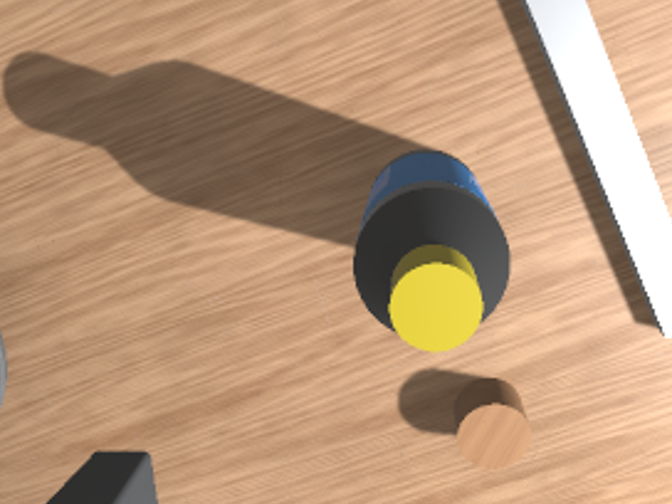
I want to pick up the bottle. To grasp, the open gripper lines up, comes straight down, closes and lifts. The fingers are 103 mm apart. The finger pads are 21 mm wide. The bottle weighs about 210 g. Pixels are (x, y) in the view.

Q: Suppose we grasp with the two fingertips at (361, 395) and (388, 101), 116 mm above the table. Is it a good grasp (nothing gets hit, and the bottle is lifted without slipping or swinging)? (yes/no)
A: no
